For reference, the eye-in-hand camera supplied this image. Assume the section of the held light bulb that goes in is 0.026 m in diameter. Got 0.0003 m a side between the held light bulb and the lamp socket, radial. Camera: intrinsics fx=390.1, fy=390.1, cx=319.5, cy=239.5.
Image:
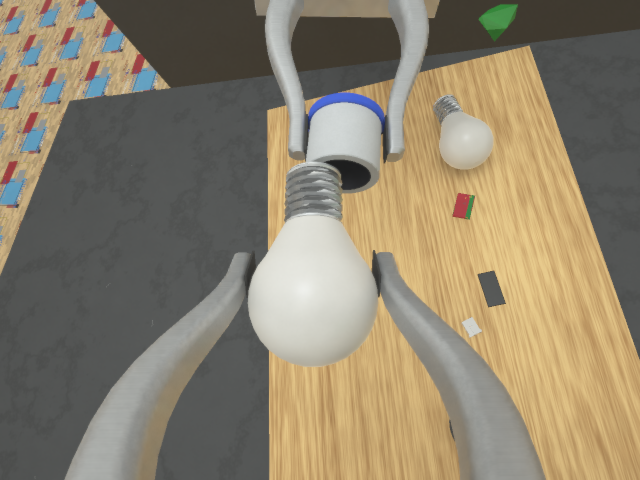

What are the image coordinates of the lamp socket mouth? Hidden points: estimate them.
(341,175)
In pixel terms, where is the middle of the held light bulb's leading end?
(313,175)
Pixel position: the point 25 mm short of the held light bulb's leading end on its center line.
(313,226)
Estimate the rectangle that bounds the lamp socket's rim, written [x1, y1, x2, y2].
[313, 159, 371, 190]
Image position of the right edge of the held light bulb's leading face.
(339,176)
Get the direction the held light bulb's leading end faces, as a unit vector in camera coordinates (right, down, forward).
[0.00, -0.93, 0.37]
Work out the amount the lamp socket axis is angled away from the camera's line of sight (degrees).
59°
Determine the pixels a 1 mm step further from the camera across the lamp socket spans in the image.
1.2
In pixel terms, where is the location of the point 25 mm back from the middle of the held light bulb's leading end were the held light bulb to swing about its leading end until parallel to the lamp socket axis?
(308,225)
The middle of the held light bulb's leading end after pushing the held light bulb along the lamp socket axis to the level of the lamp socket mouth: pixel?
(314,173)
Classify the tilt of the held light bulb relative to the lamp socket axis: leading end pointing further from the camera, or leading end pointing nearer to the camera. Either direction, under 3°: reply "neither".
neither
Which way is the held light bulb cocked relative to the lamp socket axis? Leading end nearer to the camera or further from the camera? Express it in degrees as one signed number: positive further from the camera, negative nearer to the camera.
0
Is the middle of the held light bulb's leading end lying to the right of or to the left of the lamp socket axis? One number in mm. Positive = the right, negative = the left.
-13
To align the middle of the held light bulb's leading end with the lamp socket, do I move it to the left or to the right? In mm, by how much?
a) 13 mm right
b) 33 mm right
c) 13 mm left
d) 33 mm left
a
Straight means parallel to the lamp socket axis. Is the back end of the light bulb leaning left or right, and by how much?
Right, 5°
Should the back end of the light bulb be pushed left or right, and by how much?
Left, 5°
